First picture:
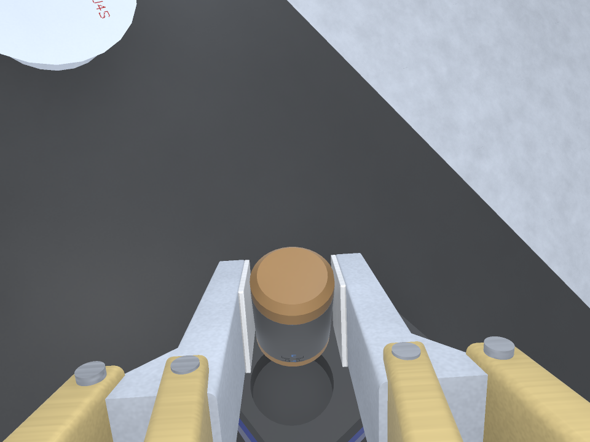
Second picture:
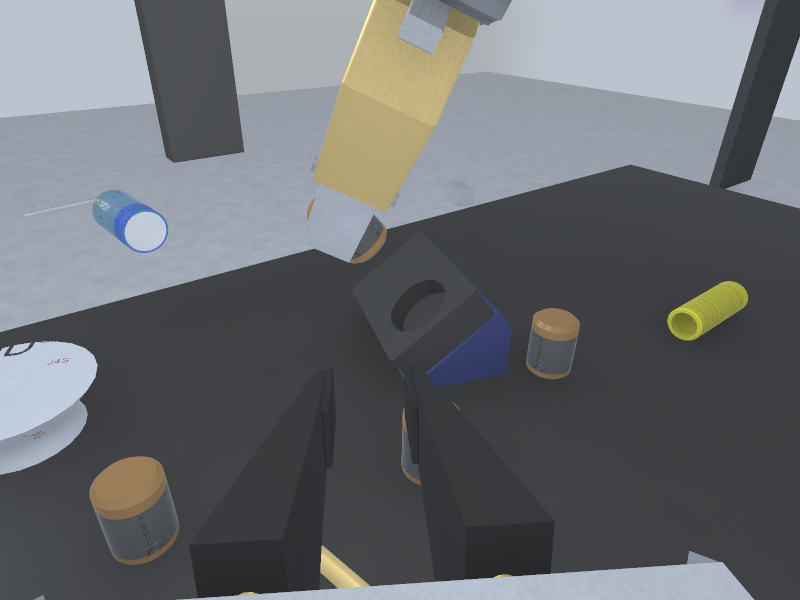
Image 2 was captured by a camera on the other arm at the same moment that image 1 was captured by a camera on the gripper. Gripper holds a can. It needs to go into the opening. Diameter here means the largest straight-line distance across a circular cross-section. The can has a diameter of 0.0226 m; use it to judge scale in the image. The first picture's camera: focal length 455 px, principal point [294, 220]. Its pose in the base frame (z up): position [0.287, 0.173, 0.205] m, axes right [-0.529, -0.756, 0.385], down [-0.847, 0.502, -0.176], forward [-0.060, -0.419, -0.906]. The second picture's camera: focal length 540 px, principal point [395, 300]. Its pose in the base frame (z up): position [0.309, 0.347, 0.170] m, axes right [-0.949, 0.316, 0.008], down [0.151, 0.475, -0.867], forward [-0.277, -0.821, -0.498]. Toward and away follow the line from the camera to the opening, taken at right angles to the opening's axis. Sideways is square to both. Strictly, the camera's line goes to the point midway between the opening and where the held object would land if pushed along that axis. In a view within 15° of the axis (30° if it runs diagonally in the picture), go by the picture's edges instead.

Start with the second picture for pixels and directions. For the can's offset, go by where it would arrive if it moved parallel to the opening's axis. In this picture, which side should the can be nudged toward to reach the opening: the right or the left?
It should be nudged toward the left.

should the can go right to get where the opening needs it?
no
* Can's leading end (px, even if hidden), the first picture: [292, 335]
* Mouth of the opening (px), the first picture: [292, 381]
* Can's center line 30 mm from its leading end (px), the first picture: [292, 277]
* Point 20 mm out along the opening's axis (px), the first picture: [290, 359]
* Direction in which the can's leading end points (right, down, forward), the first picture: [0.00, 0.69, 0.72]
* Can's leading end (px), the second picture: [369, 246]
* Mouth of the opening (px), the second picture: [417, 305]
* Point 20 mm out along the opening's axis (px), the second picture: [394, 280]
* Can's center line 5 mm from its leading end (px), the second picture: [362, 239]
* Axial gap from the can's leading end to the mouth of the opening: 42 mm
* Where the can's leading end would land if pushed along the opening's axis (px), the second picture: [420, 302]
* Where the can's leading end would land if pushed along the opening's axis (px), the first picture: [295, 386]

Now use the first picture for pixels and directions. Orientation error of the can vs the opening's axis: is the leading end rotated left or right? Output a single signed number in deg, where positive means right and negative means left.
-1

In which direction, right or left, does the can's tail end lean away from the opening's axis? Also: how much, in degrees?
Right, 1 deg
